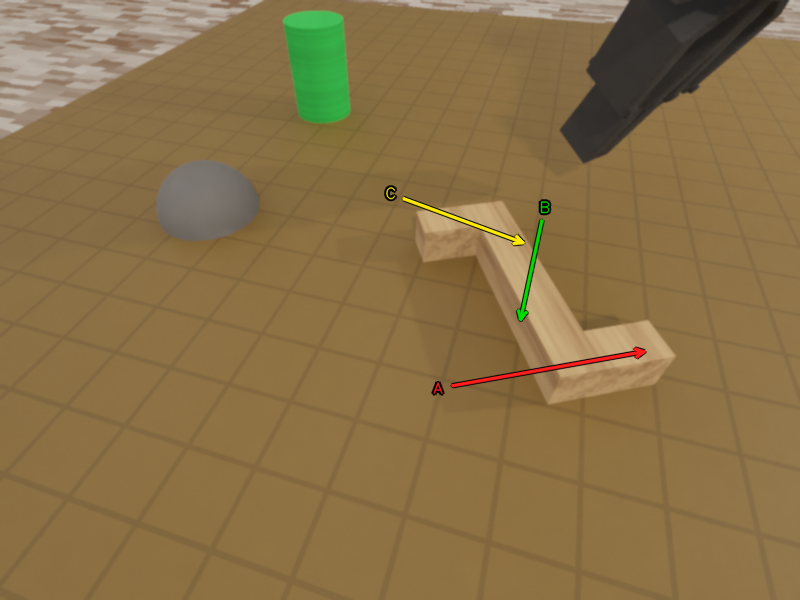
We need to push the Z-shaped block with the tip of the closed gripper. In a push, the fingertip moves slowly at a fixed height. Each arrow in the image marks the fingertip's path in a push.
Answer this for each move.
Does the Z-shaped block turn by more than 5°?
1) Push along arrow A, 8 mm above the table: Yes
